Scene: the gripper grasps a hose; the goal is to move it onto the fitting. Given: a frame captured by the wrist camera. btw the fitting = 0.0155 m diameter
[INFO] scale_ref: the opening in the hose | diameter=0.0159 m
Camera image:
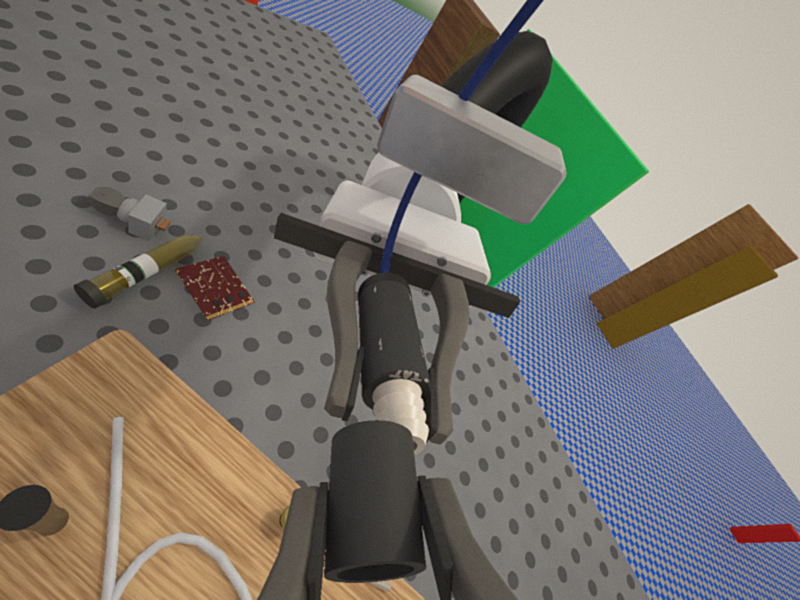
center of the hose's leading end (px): (372, 439)
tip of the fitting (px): (403, 447)
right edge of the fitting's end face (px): (425, 444)
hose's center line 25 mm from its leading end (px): (375, 555)
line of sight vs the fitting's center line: 61°
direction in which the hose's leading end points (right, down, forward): [-0.08, -0.70, 0.71]
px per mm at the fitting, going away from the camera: 1.9
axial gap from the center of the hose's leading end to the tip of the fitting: 1.4 mm
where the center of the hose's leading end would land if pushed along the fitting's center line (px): (372, 434)

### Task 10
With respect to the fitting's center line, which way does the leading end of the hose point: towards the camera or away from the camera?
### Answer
towards

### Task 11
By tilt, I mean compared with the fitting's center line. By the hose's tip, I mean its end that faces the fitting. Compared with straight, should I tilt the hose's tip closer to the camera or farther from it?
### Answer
Farther from the camera.

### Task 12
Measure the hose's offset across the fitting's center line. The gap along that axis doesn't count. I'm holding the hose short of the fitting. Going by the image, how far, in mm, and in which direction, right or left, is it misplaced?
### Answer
8.1 mm, left

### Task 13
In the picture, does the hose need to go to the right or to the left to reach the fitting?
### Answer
It needs to go to the right.

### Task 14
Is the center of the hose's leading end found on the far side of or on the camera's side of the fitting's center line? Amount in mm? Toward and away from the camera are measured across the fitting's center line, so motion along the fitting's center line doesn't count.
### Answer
camera's side, 8.6 mm

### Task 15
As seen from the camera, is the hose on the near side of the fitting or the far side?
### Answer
near
